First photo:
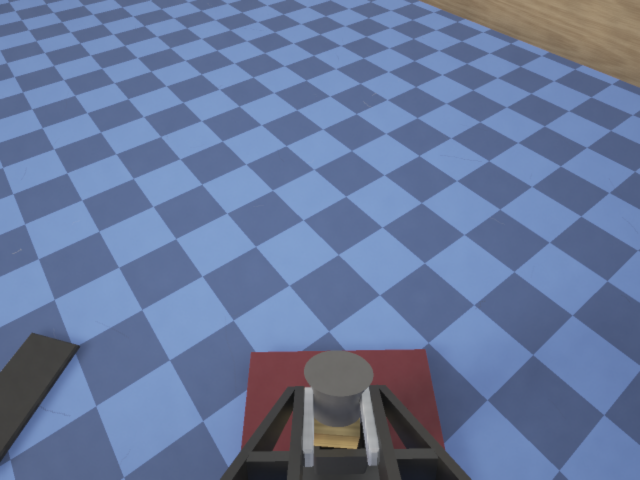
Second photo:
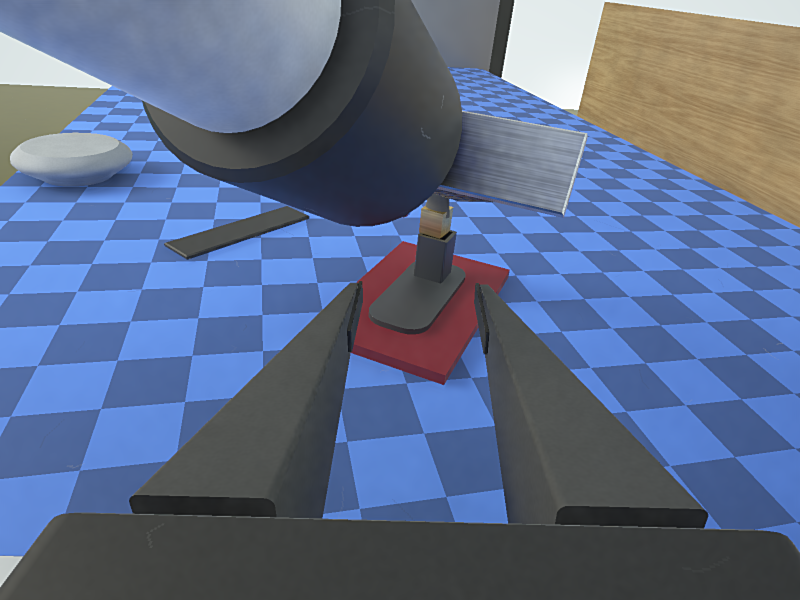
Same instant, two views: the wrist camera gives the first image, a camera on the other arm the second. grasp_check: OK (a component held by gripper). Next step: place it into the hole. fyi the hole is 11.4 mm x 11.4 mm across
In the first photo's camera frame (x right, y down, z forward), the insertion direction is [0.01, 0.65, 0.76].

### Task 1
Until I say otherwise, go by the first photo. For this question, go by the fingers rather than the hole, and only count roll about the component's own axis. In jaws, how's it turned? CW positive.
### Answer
+5.0°
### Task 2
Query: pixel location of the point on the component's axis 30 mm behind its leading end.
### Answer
(338, 380)
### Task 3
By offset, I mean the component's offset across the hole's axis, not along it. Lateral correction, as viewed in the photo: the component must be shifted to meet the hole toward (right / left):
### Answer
Right
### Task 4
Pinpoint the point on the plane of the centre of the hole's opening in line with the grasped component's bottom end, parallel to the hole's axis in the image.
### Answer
(334, 423)
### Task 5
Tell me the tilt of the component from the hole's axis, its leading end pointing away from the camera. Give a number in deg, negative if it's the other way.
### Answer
+0.6
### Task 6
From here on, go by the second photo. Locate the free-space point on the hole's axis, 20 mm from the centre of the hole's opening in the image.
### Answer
(442, 192)
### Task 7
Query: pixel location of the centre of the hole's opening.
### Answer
(437, 233)
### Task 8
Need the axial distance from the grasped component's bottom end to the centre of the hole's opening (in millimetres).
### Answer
0.2 mm
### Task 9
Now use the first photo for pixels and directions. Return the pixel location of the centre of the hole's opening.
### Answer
(341, 424)
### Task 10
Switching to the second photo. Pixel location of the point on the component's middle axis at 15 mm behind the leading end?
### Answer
(438, 202)
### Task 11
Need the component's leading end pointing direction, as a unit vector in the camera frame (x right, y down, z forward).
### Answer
[-0.08, 0.85, 0.52]
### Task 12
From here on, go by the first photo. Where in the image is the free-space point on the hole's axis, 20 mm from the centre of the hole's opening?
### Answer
(344, 397)
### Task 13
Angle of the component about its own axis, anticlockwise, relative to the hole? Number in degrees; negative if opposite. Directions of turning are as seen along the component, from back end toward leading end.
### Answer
-5.0
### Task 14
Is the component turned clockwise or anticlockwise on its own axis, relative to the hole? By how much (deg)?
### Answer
Clockwise, 5.0°
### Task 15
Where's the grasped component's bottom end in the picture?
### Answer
(334, 423)
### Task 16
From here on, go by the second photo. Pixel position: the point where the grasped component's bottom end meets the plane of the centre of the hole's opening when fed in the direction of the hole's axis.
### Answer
(434, 232)
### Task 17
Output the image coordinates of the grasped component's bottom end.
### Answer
(434, 231)
